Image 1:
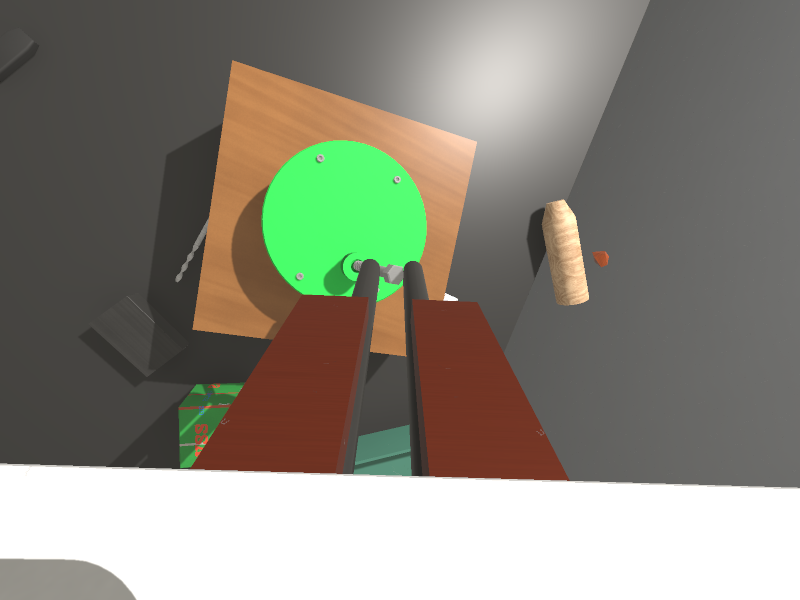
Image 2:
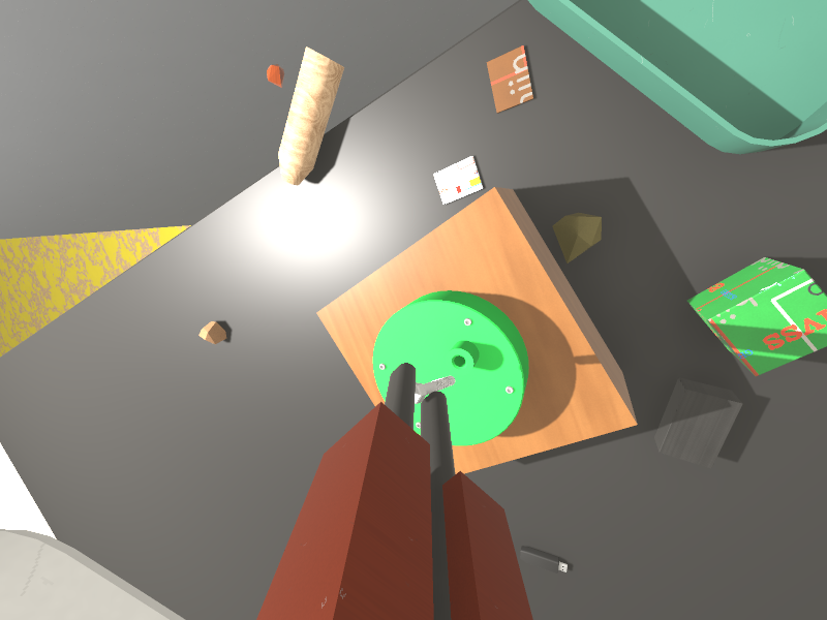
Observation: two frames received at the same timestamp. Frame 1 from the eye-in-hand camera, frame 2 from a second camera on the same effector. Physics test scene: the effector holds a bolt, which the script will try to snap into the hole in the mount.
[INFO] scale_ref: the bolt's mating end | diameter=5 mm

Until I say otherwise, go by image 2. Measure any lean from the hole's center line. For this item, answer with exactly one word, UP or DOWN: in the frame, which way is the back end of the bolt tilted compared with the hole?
UP
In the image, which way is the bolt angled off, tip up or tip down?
Tip down
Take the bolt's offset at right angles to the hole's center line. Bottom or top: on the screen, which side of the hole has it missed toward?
bottom
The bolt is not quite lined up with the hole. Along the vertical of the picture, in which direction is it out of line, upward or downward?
Downward
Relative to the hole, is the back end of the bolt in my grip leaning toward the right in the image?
No
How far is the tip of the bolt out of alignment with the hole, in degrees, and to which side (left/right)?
10.1 degrees, right
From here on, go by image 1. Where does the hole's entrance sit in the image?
(357, 267)
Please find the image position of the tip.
(357, 265)
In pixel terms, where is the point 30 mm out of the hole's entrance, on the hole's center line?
(366, 270)
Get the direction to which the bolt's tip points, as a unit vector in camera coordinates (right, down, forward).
[-0.55, -0.19, 0.81]
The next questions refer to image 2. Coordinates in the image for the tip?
(450, 380)
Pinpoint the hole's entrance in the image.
(459, 362)
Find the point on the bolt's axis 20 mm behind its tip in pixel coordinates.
(431, 387)
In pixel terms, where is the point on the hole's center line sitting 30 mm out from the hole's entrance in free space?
(441, 388)
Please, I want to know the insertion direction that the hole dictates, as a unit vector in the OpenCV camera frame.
[0.39, -0.27, 0.88]
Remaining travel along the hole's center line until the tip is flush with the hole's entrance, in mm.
16.3 mm
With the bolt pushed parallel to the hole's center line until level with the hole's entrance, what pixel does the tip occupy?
(460, 366)
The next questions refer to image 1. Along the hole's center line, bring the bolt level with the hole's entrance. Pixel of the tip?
(353, 264)
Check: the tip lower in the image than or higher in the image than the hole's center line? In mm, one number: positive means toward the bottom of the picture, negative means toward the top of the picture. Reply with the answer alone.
-1.7
